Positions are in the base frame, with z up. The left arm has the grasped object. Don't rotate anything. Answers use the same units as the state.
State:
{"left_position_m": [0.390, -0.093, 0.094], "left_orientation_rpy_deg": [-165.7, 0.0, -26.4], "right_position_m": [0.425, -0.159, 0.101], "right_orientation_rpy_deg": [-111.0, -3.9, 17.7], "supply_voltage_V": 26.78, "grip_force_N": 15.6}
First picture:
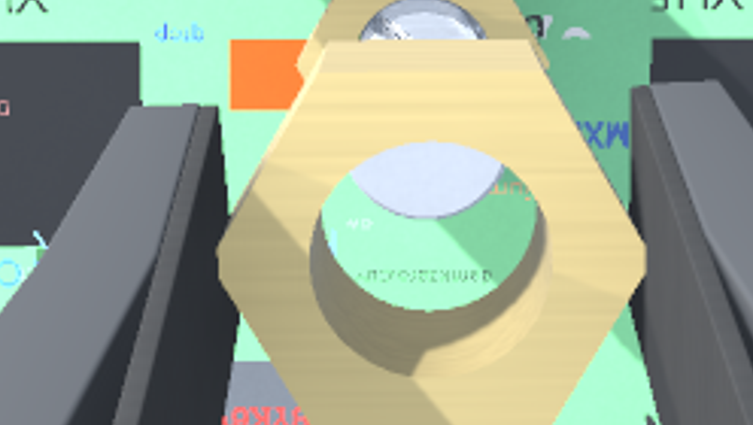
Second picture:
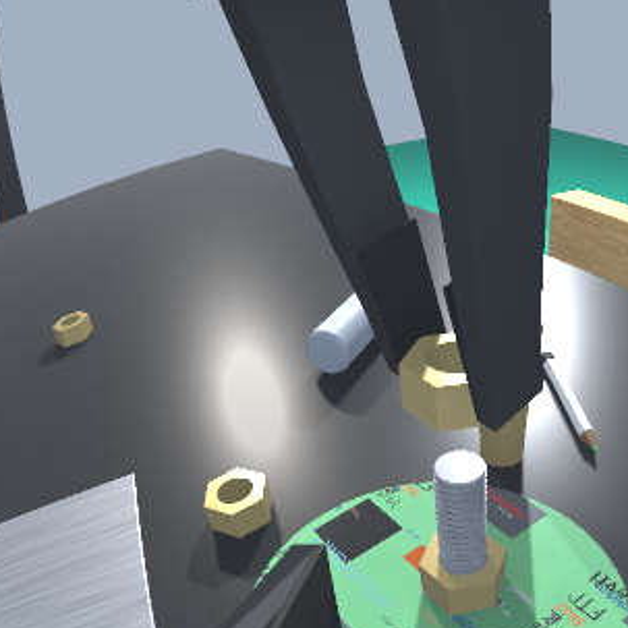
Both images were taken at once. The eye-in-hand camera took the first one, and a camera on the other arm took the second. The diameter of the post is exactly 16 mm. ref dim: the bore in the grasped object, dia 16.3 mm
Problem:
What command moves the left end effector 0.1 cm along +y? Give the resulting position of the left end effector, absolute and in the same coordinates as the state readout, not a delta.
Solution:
[0.390, -0.092, 0.094]
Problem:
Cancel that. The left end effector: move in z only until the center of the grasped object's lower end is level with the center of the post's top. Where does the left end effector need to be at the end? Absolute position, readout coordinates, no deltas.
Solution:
[0.390, -0.093, 0.071]
